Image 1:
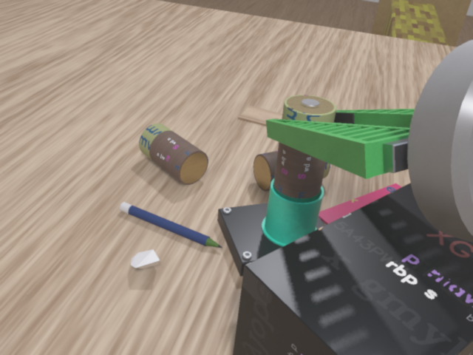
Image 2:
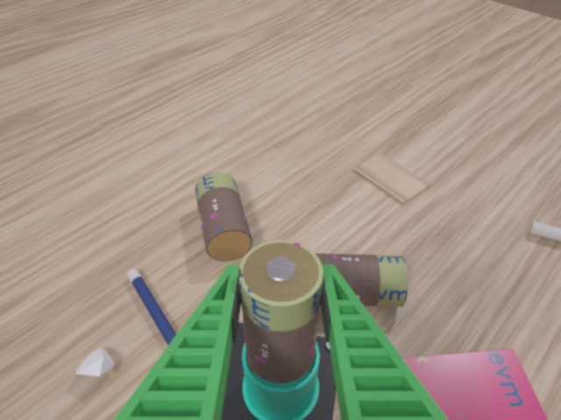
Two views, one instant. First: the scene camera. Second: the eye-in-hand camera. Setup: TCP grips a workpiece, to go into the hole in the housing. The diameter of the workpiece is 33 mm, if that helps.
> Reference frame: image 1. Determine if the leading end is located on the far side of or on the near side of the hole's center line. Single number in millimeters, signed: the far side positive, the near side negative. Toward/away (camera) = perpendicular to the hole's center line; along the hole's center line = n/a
0.1

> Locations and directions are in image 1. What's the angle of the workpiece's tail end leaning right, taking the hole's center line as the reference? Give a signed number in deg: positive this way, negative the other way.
-1

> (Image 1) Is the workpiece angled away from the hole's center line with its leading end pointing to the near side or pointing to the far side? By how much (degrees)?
near side, 2 degrees
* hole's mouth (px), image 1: (297, 188)
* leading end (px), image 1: (297, 185)
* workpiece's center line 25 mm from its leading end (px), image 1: (302, 154)
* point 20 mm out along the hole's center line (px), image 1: (301, 163)
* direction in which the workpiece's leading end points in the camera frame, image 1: [-0.06, 0.85, 0.52]
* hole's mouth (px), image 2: (280, 353)
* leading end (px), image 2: (280, 351)
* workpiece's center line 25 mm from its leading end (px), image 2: (280, 322)
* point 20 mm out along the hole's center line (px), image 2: (280, 332)
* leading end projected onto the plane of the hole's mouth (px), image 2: (280, 353)
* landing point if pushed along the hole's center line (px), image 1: (296, 187)
